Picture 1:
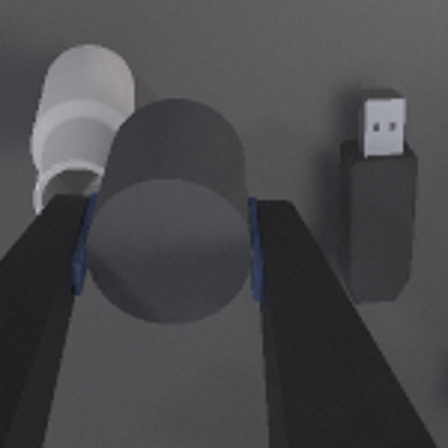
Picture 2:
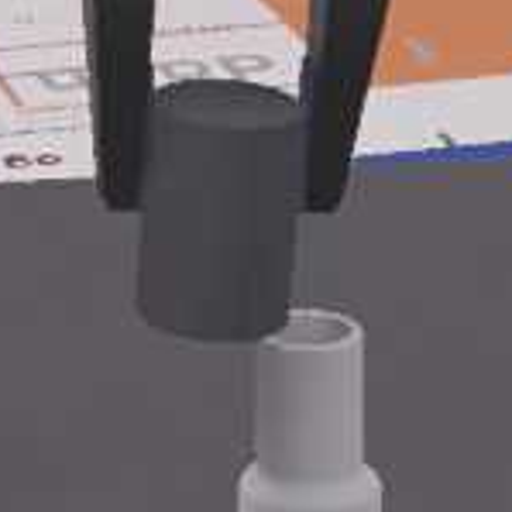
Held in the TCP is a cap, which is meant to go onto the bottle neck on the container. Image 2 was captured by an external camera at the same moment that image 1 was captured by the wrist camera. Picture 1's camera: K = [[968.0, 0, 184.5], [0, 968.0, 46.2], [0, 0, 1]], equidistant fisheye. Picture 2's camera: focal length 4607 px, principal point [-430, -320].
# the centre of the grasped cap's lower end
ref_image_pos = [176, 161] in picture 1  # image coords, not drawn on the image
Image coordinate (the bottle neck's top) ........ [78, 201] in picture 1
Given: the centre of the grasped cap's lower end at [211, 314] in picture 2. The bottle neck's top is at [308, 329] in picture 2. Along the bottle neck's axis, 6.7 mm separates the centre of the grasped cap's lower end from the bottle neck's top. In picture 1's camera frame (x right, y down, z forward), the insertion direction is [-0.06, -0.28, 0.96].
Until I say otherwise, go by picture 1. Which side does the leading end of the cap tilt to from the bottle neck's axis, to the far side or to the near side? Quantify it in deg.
1 deg to the far side
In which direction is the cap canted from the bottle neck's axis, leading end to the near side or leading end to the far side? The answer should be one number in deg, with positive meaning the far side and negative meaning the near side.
+1
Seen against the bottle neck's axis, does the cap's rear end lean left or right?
left
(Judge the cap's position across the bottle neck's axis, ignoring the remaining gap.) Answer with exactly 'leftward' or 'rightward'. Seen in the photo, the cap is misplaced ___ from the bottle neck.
rightward
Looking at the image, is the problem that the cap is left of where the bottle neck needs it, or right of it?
It's right of it.
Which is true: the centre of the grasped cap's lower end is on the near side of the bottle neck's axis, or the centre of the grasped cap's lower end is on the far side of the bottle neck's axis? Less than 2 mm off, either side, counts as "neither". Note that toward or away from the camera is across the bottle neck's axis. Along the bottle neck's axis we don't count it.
near side
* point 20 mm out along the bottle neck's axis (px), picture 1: [71, 266]
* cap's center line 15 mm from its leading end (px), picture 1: [172, 207]
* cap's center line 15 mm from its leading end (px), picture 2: [220, 200]
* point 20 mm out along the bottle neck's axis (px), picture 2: [306, 179]
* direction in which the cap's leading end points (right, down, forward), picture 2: [-0.04, 0.97, 0.23]
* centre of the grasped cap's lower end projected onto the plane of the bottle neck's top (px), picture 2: [212, 365]
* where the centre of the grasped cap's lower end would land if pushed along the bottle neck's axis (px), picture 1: [174, 143]
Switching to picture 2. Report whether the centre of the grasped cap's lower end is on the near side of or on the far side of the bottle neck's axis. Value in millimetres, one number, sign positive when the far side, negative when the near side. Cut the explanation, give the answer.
-12
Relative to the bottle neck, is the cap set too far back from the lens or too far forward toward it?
Too far forward toward the lens, 12 mm.
